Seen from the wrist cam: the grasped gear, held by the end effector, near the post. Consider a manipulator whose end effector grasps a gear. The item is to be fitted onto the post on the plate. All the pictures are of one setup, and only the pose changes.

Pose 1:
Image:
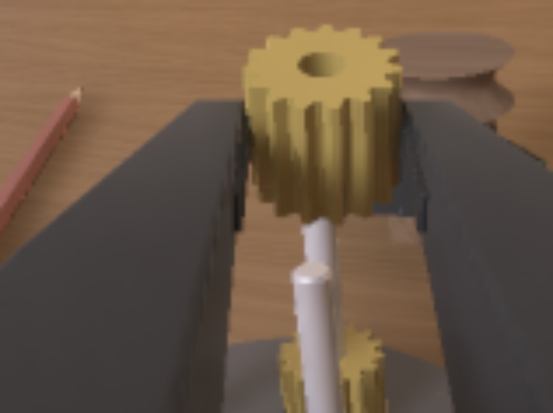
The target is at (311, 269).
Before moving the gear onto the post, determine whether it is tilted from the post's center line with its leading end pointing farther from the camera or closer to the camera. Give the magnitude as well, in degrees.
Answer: 12.2° farther
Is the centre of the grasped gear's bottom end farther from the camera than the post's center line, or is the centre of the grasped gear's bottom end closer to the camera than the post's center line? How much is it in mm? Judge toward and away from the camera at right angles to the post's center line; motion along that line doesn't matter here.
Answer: 1.0 mm closer
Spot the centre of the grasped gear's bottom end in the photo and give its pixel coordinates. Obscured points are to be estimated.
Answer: (326, 178)
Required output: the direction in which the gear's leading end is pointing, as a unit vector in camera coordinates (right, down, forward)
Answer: [0.02, 0.89, 0.46]

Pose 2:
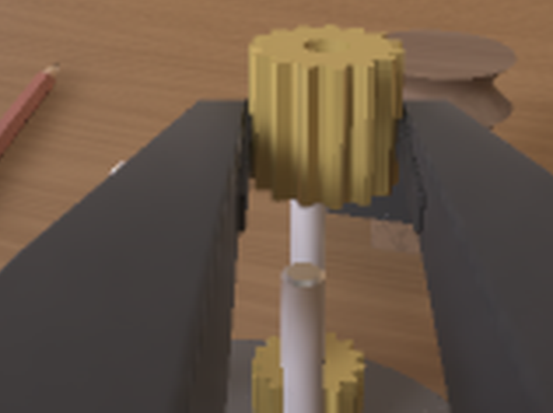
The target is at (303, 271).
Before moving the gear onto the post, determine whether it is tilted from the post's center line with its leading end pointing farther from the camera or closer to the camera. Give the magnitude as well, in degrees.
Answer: 2.3° closer
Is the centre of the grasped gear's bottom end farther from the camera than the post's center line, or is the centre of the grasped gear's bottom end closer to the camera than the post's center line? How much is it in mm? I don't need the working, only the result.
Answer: 8.5 mm farther
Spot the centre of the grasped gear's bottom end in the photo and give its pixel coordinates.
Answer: (324, 176)
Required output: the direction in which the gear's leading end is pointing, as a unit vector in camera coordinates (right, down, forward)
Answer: [-0.02, 0.97, 0.22]

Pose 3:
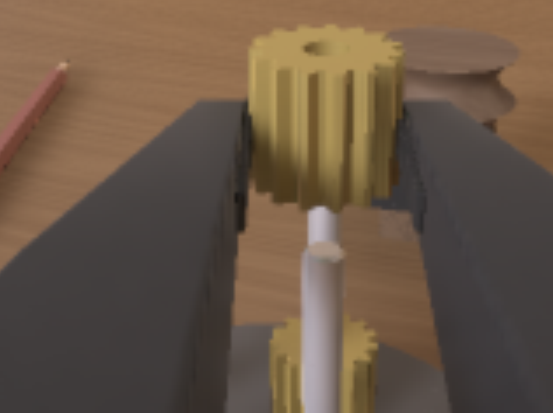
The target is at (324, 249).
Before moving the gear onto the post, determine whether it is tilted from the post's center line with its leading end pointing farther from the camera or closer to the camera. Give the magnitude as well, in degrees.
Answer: 0.0°
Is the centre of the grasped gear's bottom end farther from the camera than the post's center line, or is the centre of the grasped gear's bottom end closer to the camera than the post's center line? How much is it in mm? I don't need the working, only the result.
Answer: 0.0 mm
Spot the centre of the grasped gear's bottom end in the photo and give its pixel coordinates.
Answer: (325, 177)
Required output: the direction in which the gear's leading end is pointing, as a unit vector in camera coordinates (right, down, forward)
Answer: [-0.02, 0.97, 0.26]

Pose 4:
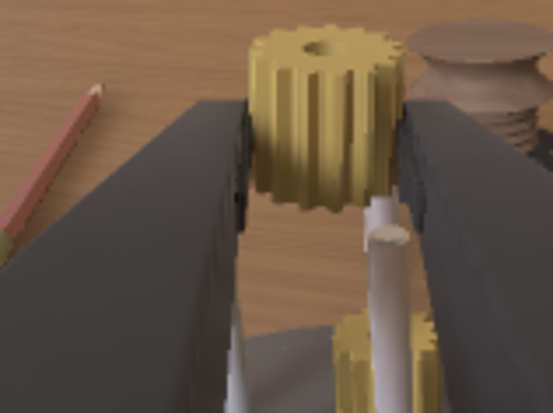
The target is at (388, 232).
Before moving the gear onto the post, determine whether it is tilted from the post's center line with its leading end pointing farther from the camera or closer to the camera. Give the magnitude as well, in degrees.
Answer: 1.2° farther
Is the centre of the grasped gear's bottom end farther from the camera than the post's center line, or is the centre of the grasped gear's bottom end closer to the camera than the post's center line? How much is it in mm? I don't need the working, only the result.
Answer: 0.2 mm farther
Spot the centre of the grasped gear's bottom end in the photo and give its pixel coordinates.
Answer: (325, 177)
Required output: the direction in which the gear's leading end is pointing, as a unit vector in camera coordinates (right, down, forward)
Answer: [-0.02, 0.97, 0.26]

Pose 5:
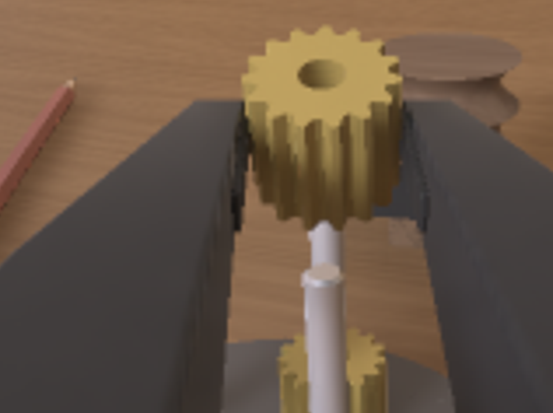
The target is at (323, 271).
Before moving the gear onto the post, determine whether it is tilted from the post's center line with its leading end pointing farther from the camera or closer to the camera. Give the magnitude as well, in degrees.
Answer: 18.4° farther
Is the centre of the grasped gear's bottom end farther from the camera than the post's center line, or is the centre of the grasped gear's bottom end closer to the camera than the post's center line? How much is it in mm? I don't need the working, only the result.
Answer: 3.7 mm farther
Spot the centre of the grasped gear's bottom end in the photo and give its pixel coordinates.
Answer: (327, 177)
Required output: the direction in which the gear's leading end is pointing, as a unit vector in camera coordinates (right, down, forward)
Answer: [0.03, 0.83, 0.56]

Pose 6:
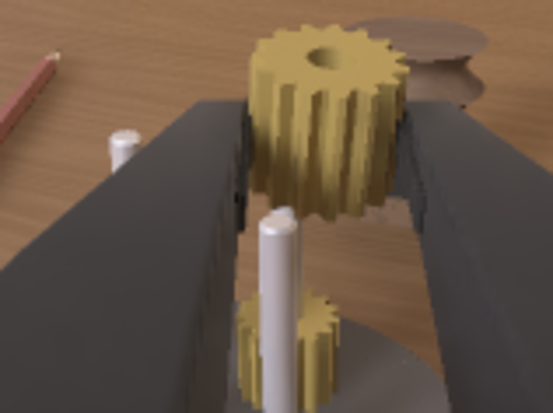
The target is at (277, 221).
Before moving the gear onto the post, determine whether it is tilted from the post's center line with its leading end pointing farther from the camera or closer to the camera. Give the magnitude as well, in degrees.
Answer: 7.2° farther
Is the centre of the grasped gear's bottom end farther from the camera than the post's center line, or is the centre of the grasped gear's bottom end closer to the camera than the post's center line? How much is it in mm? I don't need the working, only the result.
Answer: 8.7 mm closer
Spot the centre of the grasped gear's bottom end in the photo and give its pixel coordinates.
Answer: (319, 178)
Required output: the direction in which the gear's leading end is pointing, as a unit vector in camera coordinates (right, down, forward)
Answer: [-0.08, 0.92, 0.38]

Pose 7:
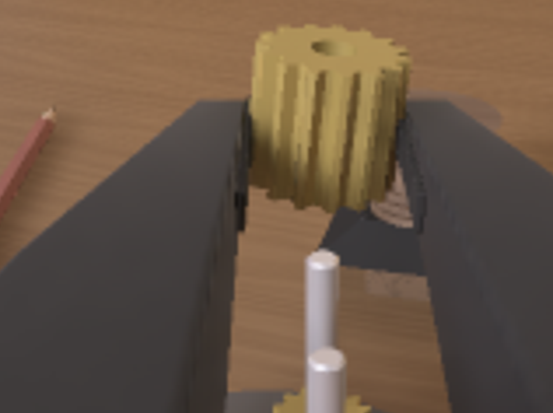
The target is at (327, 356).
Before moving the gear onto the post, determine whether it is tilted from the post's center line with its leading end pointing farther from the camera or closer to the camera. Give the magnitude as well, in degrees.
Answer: 0.3° closer
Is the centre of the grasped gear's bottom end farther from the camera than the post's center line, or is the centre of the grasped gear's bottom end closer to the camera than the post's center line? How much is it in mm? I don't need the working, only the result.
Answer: 0.4 mm closer
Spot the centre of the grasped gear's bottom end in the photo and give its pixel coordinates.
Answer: (319, 177)
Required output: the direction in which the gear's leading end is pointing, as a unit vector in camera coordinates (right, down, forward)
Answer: [-0.11, 0.96, 0.25]

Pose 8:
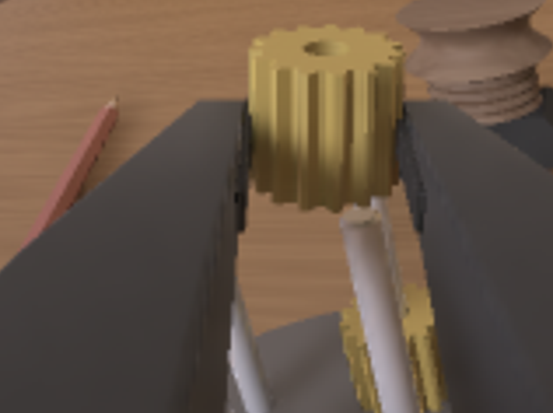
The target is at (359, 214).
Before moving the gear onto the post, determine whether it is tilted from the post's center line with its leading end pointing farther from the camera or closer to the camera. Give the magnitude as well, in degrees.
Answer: 1.2° farther
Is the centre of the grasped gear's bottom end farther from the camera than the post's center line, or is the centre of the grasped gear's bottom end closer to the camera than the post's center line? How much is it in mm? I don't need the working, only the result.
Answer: 0.3 mm closer
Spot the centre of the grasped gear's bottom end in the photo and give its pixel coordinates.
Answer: (325, 177)
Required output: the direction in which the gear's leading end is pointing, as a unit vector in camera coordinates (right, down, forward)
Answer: [-0.02, 0.97, 0.26]
